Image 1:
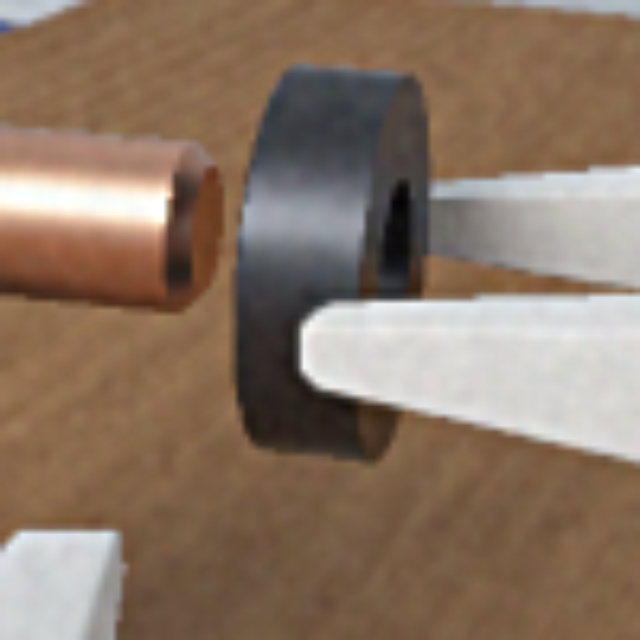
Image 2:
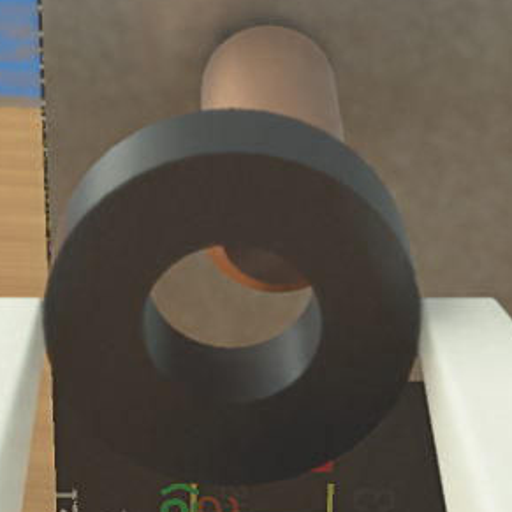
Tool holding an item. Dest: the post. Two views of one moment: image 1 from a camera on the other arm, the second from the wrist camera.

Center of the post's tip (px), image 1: (207, 230)
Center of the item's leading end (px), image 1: (279, 258)
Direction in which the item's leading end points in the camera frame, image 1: [-0.98, -0.10, 0.17]
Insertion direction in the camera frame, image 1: [-0.98, -0.10, 0.17]
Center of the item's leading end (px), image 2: (231, 273)
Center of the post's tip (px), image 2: (278, 232)
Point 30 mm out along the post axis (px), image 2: (290, 386)
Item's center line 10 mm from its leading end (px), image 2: (231, 323)
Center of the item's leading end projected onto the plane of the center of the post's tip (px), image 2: (230, 237)
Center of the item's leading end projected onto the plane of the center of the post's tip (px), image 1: (194, 250)
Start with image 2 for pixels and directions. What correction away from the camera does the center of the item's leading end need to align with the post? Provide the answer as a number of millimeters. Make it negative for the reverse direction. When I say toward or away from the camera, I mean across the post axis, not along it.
-0.3
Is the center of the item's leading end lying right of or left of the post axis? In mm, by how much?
Left, 4.8 mm
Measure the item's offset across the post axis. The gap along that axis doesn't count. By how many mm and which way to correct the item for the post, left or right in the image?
4.8 mm right
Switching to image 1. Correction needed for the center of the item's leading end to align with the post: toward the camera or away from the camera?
Away
